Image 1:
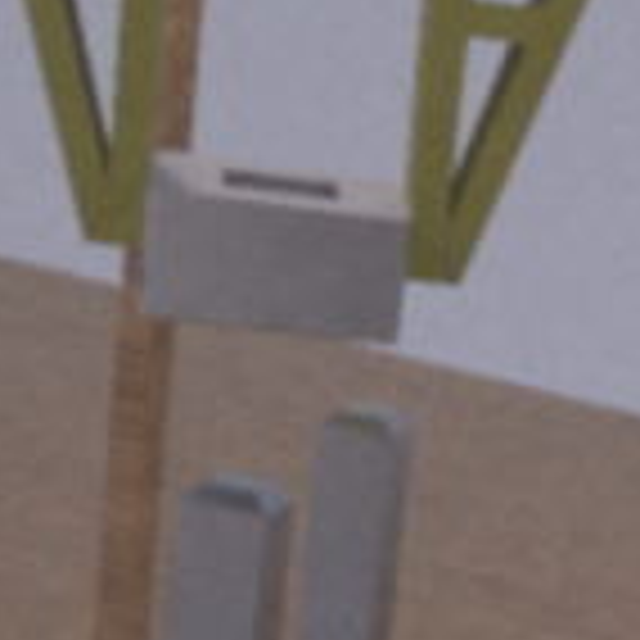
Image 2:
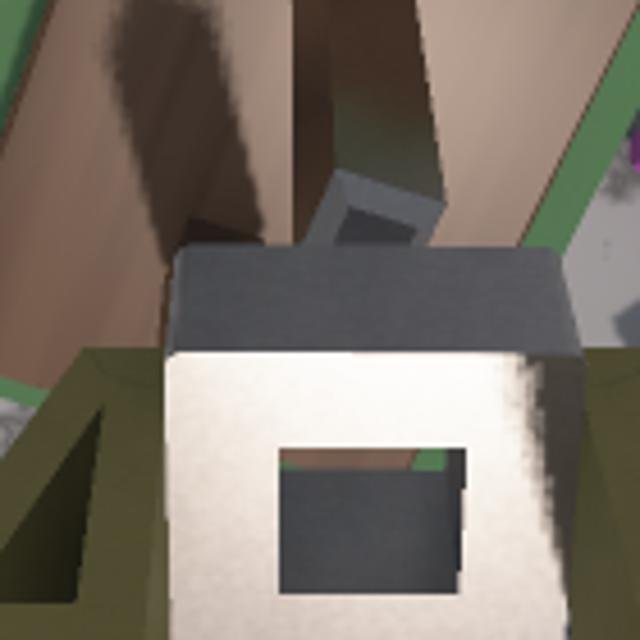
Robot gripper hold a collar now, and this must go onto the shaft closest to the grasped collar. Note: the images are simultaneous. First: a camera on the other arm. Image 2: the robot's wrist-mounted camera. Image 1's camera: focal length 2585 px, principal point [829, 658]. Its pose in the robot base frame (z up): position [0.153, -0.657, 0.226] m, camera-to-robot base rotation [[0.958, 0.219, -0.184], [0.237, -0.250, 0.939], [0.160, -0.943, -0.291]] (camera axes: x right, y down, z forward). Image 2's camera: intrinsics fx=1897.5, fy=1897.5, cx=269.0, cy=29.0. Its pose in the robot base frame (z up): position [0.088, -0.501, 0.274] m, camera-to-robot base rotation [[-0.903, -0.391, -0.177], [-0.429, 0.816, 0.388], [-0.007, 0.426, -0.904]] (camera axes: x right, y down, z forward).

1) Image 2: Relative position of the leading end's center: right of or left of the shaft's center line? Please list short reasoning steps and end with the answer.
Leading end at [363, 401], shaft at [370, 246]
Gap along the axis ≈ 16.3 mm
Pushed straight on, it lands at [354, 257]
Its miss has a component of 16.9 px left
Scale that way ≈ 14.67 px/mm
Offset = 16.9 / 14.67 = 1.2 mm
Answer: Left
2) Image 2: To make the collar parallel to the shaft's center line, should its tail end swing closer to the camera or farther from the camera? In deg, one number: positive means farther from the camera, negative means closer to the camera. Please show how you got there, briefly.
If it were straight, the collar would be seen about 36° from end-on
It's seen about 36° from end-on
Its tail end leans 36 - 36 = 0°
Answer: 0
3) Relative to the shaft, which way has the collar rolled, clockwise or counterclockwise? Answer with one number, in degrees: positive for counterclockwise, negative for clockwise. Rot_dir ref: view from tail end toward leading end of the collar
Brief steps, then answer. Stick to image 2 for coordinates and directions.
Across its leading end, its midline runs from [178, 400] to [549, 402]
Matched to the shaft, that would run from [188, 347] to [533, 454]
So it's rolled about 20° counterclockwise
Answer: 20
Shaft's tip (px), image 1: [240, 481]
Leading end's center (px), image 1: [269, 306]
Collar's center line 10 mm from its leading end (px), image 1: [280, 196]
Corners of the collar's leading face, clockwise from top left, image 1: [148, 268], [388, 297], [398, 346], [135, 315]
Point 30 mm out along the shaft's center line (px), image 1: [271, 154]
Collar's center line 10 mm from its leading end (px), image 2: [370, 509]
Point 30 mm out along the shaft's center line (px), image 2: [393, 542]
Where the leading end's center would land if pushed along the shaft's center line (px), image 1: [252, 480]
